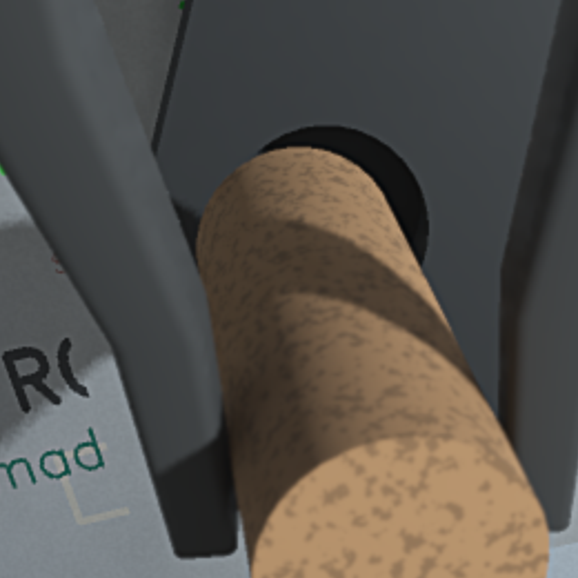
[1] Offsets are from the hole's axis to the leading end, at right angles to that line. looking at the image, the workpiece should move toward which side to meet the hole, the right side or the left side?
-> the right side
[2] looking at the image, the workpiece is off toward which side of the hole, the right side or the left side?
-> the left side
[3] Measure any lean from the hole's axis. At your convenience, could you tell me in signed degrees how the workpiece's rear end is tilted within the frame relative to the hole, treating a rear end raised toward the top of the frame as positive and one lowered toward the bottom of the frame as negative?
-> -7°
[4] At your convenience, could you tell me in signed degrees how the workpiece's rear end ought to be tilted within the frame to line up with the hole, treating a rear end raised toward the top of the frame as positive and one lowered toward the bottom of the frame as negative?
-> +7°
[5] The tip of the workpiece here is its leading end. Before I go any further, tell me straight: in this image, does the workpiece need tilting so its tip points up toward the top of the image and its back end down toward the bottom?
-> No
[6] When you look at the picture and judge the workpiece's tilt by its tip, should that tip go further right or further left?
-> The tip should go further right.
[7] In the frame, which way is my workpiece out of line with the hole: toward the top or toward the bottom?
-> top
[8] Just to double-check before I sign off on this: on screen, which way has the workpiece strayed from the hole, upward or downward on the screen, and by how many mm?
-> Upward, 5.4 mm
